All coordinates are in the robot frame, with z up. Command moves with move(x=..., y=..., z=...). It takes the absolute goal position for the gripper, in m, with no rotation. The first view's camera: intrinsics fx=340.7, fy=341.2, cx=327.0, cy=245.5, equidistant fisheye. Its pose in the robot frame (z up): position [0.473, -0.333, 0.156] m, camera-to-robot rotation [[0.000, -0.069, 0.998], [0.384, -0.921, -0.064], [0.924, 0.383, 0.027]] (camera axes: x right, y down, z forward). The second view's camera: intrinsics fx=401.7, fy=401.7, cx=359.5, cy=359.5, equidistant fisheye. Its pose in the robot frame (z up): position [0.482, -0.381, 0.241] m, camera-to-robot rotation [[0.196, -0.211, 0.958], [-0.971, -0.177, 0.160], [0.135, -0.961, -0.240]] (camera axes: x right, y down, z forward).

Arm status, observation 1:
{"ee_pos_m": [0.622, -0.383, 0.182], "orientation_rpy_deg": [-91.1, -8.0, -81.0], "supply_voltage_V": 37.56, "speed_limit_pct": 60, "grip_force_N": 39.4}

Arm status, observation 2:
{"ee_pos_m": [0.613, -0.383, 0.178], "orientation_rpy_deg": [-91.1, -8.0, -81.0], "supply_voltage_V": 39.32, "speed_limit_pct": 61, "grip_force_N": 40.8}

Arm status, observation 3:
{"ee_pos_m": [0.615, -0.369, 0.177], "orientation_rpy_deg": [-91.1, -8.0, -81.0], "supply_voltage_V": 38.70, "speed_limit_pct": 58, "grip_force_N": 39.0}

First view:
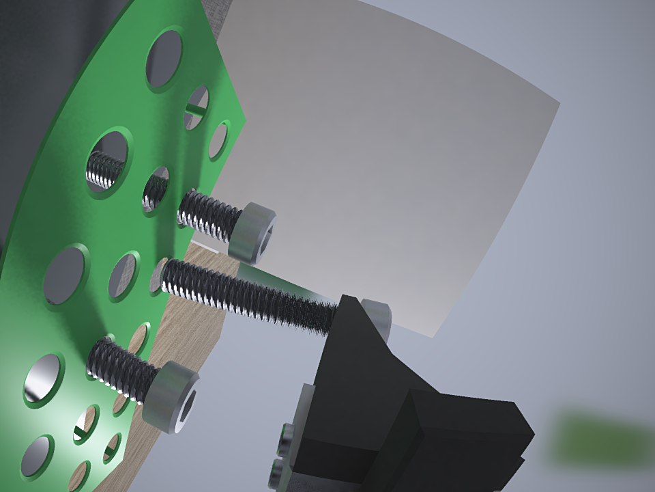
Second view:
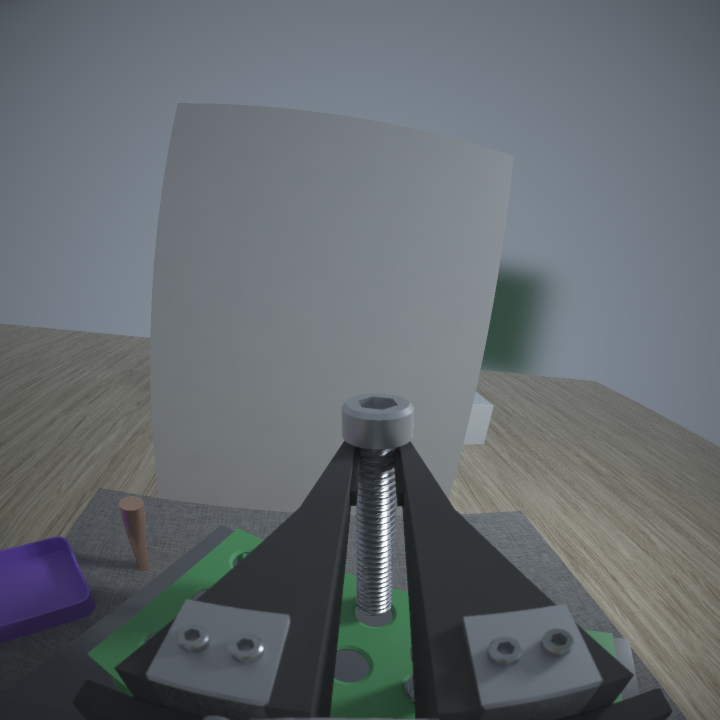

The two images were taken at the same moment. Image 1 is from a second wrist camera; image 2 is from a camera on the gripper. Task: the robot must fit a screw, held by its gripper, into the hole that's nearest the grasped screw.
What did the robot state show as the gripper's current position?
[0.615, -0.369, 0.177]

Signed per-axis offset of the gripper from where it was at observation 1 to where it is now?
[-0.007, 0.014, -0.005]

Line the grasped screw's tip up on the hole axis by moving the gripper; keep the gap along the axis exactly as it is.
move(x=0.611, y=-0.370, z=0.177)
